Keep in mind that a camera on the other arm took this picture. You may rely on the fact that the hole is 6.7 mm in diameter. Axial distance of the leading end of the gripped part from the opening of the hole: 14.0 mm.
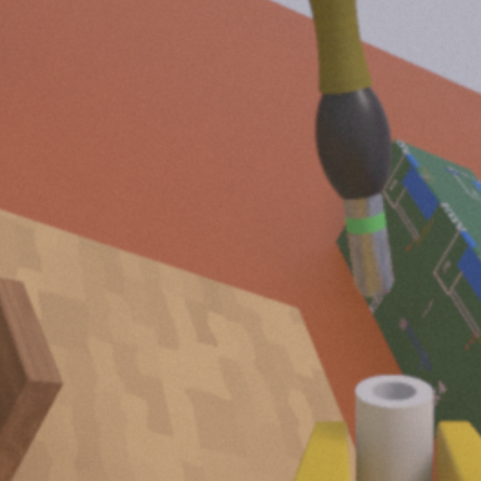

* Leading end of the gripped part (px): (375, 291)
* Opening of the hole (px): (394, 390)
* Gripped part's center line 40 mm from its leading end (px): (337, 31)
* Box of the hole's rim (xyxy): [371, 381, 416, 400]
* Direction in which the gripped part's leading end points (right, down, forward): [0.15, 0.98, 0.11]
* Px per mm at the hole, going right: 6.7
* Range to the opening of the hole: 17.6 cm
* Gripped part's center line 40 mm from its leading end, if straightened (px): (375, 27)
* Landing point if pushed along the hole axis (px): (376, 381)

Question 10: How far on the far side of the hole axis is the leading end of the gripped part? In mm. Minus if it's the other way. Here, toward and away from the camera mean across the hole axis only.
+3.3

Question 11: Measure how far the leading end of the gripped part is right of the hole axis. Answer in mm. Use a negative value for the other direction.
-2.7

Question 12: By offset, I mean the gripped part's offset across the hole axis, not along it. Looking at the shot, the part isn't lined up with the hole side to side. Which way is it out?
Left

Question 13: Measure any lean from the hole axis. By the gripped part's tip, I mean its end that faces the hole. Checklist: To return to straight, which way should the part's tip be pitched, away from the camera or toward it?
The tip should be pitched 3.0° toward the camera.

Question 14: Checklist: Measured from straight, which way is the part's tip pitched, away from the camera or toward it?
The tip is pitched 3.0° away from the camera.
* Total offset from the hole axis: 4.3 mm
